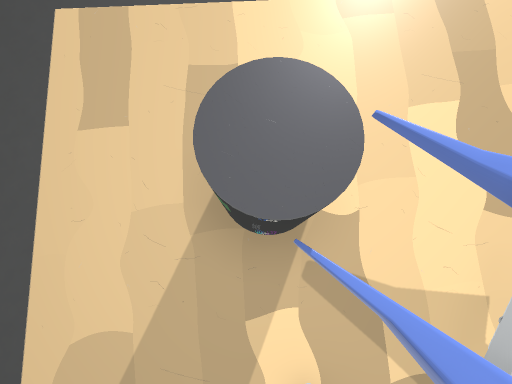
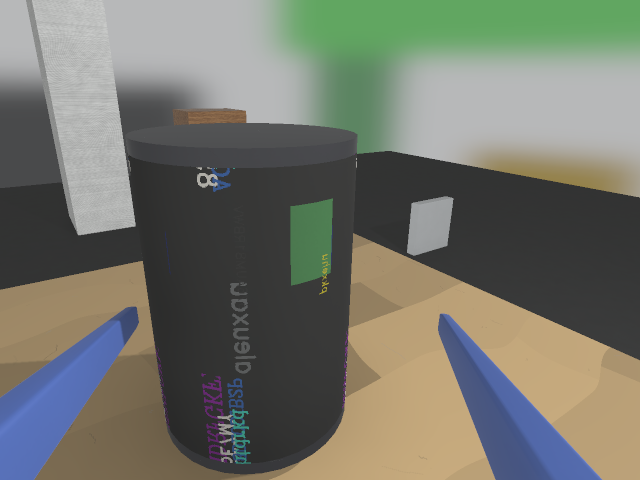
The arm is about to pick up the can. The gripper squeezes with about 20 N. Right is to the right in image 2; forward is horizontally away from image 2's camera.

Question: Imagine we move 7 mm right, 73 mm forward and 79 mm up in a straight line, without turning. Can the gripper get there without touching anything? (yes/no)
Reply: no
